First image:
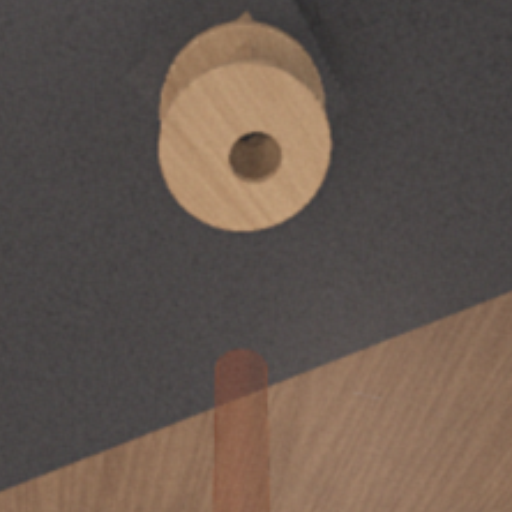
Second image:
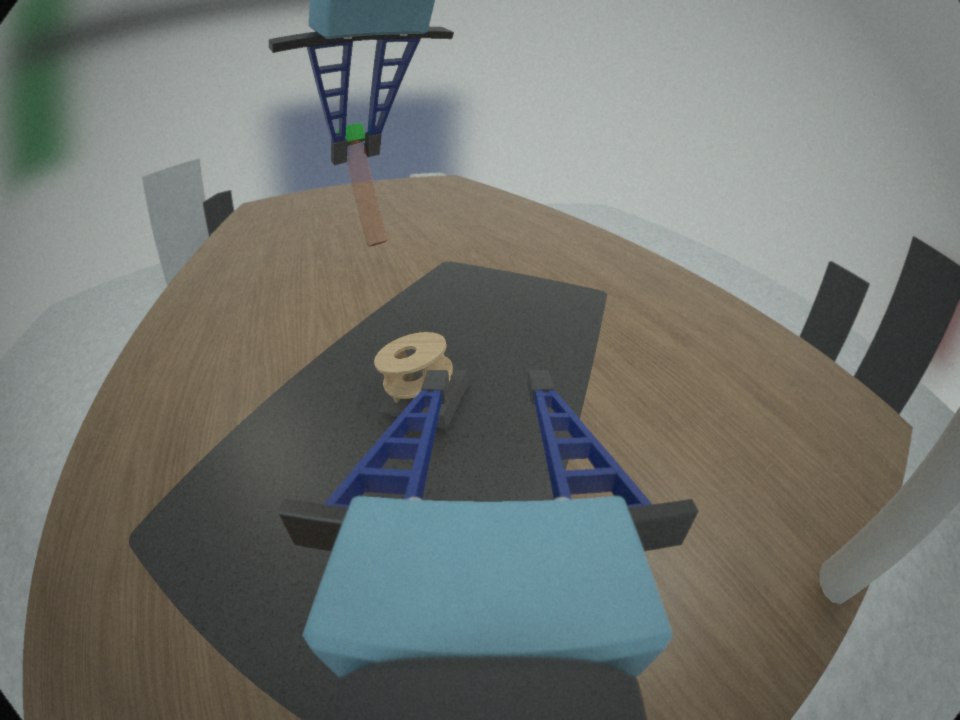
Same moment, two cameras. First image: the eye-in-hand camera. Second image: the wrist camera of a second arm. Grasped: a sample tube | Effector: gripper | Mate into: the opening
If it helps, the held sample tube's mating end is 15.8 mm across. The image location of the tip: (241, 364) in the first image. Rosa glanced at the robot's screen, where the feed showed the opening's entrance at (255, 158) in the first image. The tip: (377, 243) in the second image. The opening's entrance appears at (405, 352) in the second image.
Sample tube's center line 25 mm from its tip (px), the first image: (241, 431)
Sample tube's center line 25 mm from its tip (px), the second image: (369, 212)
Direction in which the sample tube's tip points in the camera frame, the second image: [0.18, 0.87, 0.47]
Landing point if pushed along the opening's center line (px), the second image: (409, 345)
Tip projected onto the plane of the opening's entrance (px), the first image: (232, 180)
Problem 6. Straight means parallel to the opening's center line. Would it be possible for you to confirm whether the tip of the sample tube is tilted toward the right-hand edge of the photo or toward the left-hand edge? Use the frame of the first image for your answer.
It is tilted toward the right-hand edge.
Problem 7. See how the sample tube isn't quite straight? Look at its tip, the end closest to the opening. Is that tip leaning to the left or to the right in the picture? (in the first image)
Right
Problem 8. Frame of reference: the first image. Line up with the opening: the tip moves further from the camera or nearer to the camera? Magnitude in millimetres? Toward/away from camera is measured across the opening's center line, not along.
8 mm nearer
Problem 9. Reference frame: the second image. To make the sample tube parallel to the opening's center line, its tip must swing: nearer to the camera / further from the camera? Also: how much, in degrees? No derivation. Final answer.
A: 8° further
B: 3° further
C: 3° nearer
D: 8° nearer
B
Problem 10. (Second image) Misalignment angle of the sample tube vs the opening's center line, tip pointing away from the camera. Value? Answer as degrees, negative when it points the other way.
-3
